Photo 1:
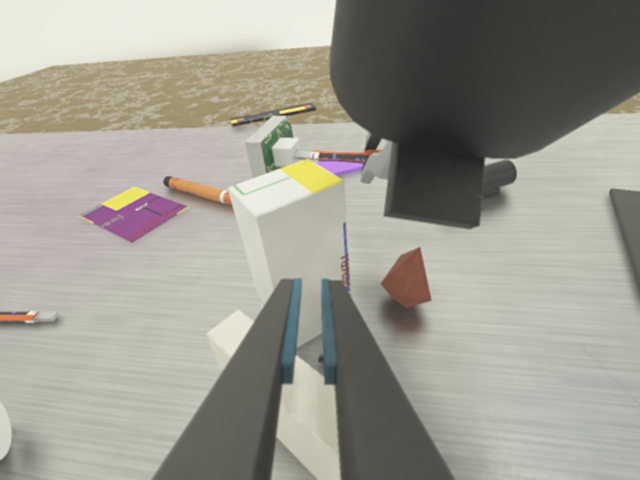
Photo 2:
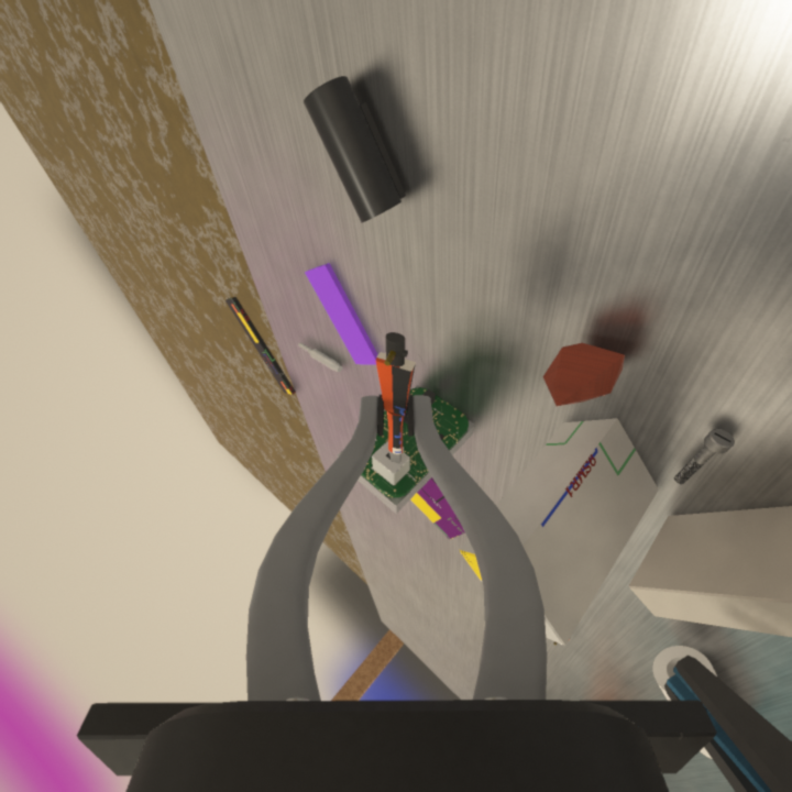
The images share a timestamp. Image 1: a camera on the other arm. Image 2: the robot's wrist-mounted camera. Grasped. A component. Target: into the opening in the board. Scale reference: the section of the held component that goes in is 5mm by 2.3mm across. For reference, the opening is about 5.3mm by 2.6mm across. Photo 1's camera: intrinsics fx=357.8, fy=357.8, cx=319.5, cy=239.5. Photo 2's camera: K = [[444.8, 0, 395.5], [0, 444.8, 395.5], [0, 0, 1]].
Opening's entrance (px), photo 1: [296, 152]
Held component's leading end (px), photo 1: [294, 155]
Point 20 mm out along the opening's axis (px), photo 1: [327, 153]
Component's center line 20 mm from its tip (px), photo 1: [326, 156]
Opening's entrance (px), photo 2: [390, 457]
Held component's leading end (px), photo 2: [395, 460]
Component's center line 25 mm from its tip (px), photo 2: [395, 433]
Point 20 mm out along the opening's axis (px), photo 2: [390, 435]
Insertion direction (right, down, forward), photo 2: [0.00, 0.62, 0.79]
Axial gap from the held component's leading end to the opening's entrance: 0.2 mm
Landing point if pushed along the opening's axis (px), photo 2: [395, 460]
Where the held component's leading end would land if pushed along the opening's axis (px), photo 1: [294, 155]
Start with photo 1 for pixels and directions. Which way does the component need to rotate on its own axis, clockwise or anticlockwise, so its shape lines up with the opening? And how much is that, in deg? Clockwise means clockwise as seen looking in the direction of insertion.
Unclear from this view: somewhere between 32° clockwise and 2° clockwise. I'd look again from closer, or from another side.
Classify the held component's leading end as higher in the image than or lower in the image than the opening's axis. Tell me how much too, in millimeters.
1.5 mm lower
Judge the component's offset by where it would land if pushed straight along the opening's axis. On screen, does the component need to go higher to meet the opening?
Yes
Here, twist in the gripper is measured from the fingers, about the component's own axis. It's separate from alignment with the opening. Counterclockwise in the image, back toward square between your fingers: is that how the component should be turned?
Yes
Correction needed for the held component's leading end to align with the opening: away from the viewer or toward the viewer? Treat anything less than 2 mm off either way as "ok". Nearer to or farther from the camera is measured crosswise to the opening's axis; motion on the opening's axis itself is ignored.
Away
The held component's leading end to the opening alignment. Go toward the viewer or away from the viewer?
Away
